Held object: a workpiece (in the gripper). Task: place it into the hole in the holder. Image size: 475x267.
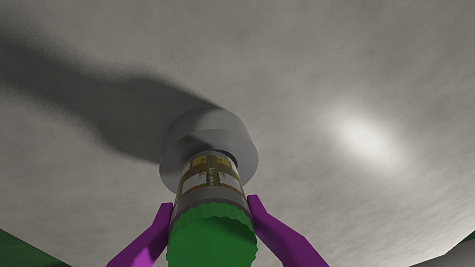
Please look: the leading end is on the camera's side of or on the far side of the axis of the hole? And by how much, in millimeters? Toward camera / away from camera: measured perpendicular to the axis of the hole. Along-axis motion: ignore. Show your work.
Leading end at (209, 175), hole at (211, 169)
Gap along the axis ≈ 12.2 mm
Pushed straight in, it lands at (208, 167)
Its miss has a component of 3.1 px towards the camera
Scale that way ≈ 0.65 px/mm
Offset = 3.1 / 0.65 = 4.8 mm
=> Camera's side, 4.8 mm
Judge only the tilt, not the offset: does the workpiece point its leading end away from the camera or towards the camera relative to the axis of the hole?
Away
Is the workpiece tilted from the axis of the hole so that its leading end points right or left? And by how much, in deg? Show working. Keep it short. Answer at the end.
Leading end at (209, 175)
50 mm back along its center line: (211, 208)
If it were straight, that would be at (216, 222)
The difference has a component of 3.1 px left
At about 1.28 px/mm, that's 3.1 / 1.28 = 2.4 mm
Its tail end leans asin(2.4 / 50) = 3° that way, so its leading end points right
=> Right, 3 degrees
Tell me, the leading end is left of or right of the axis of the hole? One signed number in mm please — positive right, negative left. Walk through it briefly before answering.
Leading end at (209, 175), hole at (211, 169)
Gap along the axis ≈ 12.2 mm
Pushed straight in, it lands at (208, 167)
Its miss has a component of 2.7 px left
Scale that way ≈ 0.94 px/mm
Offset = 2.7 / 0.94 = 2.9 mm
=> -2.9
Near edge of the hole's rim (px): (208, 149)
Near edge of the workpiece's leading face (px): (206, 152)
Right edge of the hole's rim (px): (237, 164)
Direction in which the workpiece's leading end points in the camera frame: [-0.14, -0.30, 0.94]
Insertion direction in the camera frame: [-0.21, -0.58, 0.79]
